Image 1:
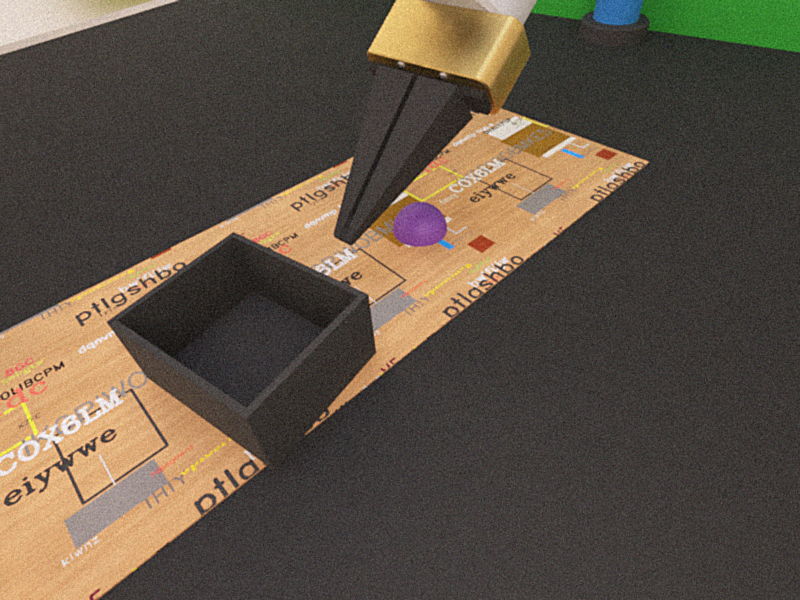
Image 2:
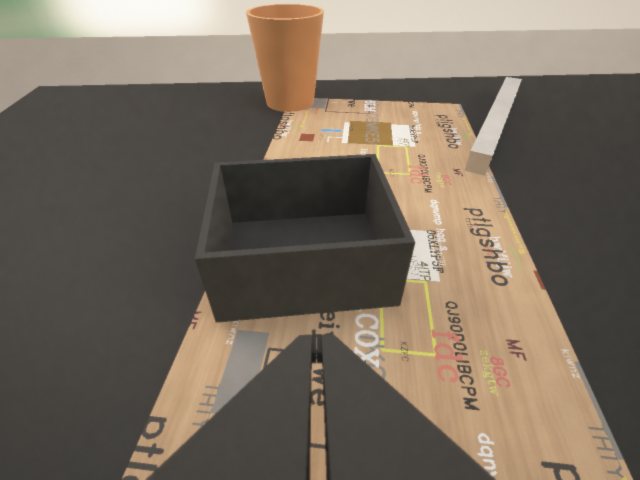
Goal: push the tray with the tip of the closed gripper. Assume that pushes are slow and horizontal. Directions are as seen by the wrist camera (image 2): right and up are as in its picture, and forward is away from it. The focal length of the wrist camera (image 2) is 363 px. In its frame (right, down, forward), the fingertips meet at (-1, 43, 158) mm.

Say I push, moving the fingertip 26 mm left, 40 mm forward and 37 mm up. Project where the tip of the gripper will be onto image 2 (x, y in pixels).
(270, 251)

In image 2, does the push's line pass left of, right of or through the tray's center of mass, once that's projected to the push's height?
Left of it

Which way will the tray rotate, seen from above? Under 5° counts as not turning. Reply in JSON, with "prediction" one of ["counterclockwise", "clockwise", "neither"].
{"prediction": "clockwise"}

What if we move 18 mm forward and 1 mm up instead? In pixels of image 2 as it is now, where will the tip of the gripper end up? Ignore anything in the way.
(317, 327)

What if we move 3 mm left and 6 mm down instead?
(309, 352)

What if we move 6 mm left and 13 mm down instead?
(303, 367)

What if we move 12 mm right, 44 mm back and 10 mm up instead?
(354, 345)
